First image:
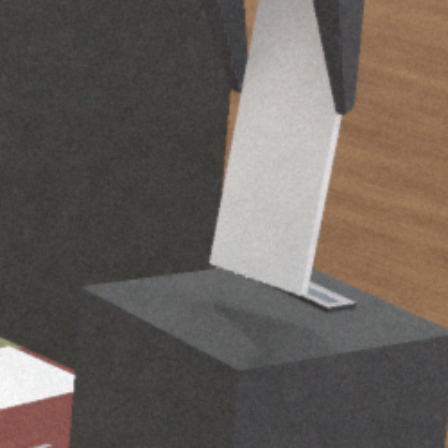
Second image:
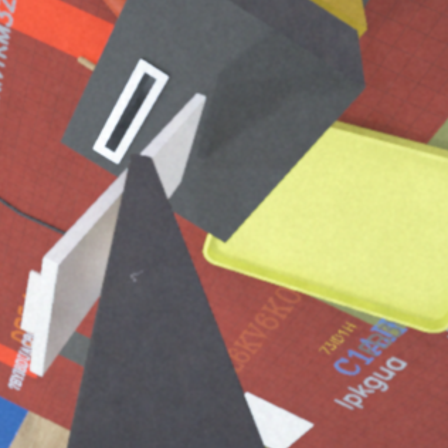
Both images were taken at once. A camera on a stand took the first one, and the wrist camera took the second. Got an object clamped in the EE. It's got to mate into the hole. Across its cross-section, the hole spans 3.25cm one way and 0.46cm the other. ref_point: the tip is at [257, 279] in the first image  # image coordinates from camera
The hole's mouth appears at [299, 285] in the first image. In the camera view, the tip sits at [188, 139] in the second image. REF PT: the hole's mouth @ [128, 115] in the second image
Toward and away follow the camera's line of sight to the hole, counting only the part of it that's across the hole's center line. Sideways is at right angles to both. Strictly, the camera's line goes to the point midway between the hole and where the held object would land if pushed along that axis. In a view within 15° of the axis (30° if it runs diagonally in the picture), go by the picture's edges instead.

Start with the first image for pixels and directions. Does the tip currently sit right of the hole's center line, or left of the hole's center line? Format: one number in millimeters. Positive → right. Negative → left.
-11.4

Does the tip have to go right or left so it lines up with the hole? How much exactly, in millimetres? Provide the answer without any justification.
Right, 11.4 mm

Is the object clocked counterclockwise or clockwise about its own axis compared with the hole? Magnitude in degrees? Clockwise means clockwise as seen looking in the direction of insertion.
Counterclockwise, 16°

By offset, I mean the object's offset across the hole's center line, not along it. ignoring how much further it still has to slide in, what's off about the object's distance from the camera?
it's too close

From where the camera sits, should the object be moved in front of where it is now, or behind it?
behind

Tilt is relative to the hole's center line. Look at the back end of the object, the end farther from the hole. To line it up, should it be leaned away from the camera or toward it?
Toward it

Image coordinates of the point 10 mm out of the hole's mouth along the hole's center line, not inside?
[302, 250]

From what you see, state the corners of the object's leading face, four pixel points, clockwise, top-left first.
[209, 263], [215, 263], [306, 295], [300, 296]

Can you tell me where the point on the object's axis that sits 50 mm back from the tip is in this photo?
[292, 96]

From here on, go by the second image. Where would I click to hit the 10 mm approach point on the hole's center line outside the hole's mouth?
[119, 128]

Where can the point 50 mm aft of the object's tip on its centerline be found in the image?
[125, 219]

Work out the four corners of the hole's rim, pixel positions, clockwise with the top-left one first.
[144, 71], [157, 79], [114, 154], [103, 147]

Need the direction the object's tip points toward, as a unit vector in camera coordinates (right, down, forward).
[0.40, -0.49, 0.78]

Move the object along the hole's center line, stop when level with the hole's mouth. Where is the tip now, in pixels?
[192, 131]

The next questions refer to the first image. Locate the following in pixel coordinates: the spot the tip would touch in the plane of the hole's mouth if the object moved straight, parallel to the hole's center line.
[255, 301]

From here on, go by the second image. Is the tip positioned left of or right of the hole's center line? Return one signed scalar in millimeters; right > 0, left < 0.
20.7

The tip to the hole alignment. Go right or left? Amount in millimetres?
Left, 20.7 mm
